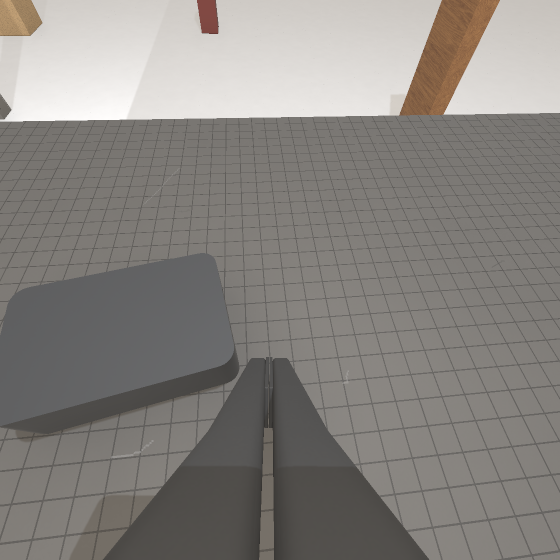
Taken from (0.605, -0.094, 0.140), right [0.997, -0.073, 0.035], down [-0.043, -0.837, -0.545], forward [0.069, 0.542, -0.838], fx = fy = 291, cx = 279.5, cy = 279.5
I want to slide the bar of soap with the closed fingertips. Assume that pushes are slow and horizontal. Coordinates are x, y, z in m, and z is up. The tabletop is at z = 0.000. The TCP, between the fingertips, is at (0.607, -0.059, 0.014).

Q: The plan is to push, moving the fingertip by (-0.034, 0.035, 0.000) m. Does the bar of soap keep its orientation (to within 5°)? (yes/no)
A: no

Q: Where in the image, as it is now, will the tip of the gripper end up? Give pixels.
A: (194, 304)
